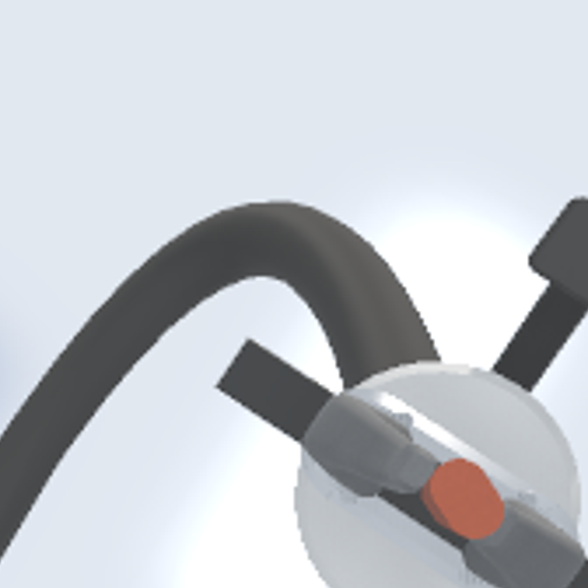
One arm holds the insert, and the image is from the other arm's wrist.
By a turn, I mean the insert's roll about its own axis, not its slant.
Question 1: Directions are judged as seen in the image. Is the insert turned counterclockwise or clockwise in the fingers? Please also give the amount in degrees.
23.5° clockwise
